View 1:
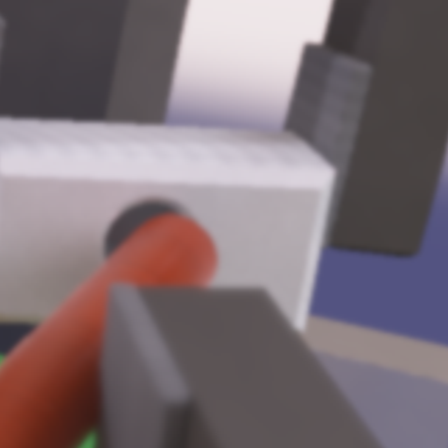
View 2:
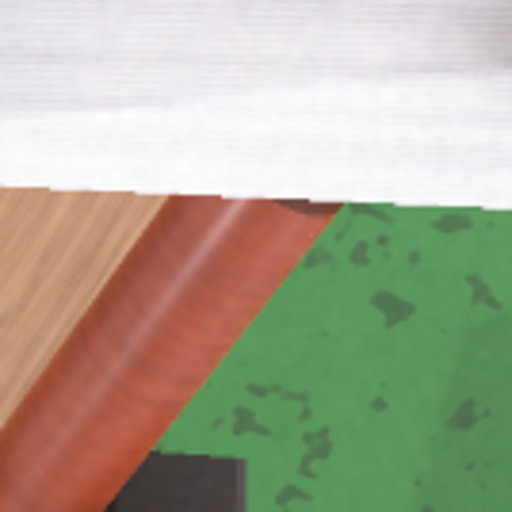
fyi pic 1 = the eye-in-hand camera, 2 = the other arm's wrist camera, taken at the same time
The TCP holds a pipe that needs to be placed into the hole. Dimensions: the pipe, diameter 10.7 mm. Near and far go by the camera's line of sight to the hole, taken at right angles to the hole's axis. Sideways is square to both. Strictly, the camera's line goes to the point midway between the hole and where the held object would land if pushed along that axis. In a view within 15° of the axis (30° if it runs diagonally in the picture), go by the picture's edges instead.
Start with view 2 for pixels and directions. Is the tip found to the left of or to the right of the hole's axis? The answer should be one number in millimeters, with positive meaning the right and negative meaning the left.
2
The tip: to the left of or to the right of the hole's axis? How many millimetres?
2 mm right
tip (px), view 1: (173, 257)
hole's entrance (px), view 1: (148, 246)
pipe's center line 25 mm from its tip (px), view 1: (107, 330)
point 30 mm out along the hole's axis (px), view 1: (207, 348)
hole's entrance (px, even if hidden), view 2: (251, 127)
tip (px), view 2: (283, 161)
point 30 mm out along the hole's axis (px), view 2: (235, 435)
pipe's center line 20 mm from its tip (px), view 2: (151, 337)
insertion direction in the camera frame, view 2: [0.00, -0.89, -0.46]
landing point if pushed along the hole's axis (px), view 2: (285, 127)
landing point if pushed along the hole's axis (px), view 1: (168, 248)
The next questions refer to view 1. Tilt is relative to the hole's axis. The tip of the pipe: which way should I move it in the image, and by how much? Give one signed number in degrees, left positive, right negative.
23°
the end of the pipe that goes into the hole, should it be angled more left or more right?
left
